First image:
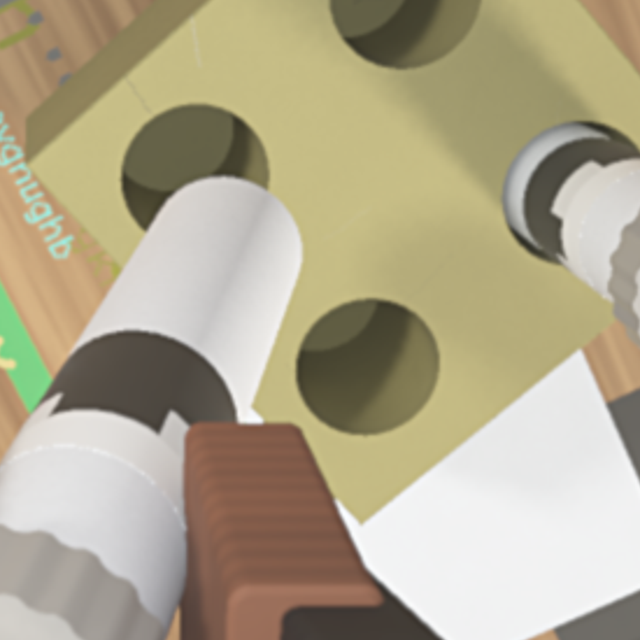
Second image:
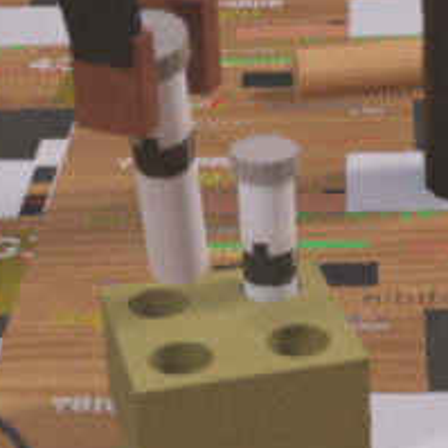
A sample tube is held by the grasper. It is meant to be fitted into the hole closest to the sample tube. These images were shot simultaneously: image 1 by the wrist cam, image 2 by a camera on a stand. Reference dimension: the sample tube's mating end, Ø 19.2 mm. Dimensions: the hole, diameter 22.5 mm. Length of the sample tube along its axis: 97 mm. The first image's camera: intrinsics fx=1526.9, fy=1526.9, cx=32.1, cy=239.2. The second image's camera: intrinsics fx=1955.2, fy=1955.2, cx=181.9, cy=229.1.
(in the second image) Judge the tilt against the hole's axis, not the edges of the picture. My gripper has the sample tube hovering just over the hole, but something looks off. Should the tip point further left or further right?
Further left.

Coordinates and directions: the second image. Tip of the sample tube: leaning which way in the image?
Right

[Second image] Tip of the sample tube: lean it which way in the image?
Left

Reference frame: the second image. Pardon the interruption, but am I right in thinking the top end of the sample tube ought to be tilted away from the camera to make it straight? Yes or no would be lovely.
Yes

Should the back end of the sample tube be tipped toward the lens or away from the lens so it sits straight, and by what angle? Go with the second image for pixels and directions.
Away from the lens, 18.3°

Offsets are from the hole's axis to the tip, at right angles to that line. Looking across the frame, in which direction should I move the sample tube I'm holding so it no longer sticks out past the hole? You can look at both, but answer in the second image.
To the left.
